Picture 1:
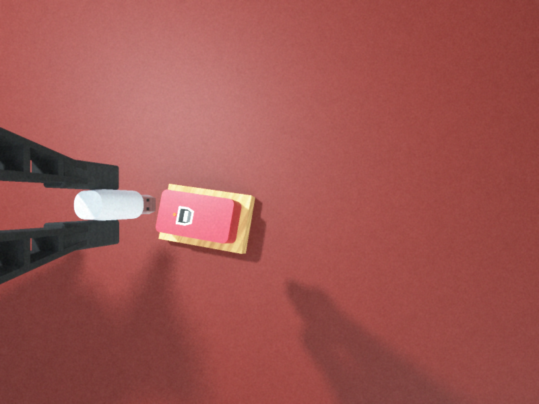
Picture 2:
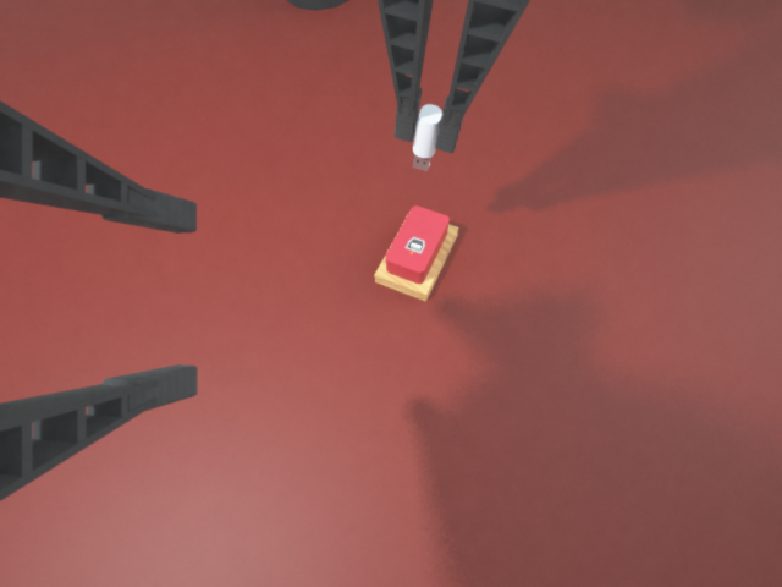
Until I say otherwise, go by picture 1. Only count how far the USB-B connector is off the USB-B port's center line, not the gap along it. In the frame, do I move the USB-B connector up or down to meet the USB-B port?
down

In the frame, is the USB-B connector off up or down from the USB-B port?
up

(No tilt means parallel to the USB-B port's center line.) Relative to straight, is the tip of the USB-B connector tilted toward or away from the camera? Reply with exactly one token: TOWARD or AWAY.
TOWARD

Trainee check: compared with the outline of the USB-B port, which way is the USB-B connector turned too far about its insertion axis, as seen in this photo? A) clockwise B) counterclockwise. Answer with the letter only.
B

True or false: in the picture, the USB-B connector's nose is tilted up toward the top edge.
True

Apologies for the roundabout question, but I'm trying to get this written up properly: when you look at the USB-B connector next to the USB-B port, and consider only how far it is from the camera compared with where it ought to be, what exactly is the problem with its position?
It's too close to the camera

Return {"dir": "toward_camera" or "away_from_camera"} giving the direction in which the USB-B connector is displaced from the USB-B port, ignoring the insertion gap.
{"dir": "toward_camera"}
